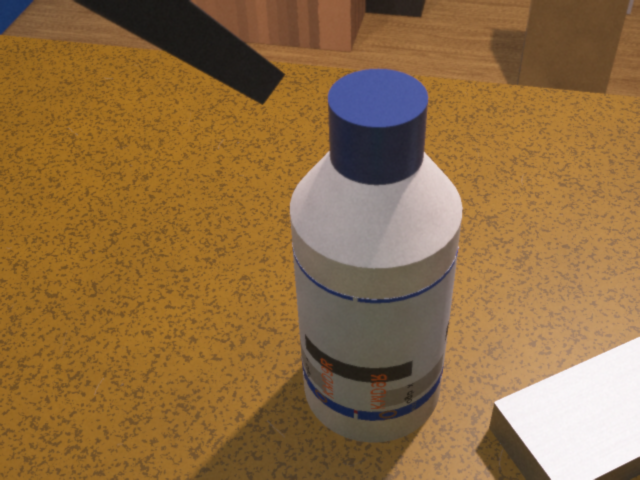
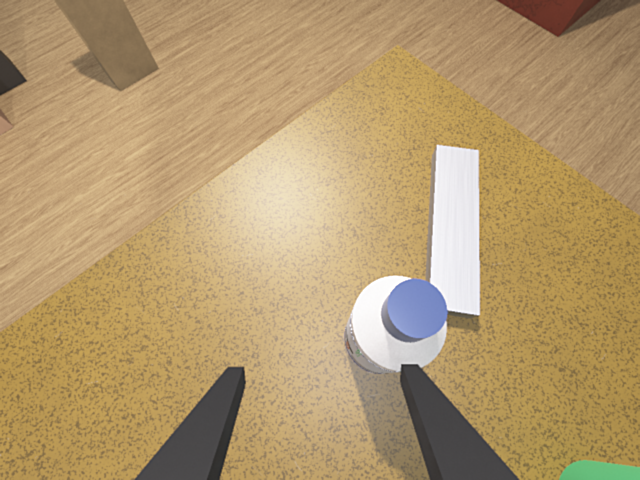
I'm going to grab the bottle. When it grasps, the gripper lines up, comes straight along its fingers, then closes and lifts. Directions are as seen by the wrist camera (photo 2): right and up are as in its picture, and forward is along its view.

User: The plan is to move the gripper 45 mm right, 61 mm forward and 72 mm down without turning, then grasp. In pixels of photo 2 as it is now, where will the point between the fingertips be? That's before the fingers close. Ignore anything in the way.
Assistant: [397, 455]

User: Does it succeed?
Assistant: No.

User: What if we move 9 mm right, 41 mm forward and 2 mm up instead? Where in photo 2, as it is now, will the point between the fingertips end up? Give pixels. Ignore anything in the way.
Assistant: [338, 339]

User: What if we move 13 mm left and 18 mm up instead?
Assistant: [291, 329]
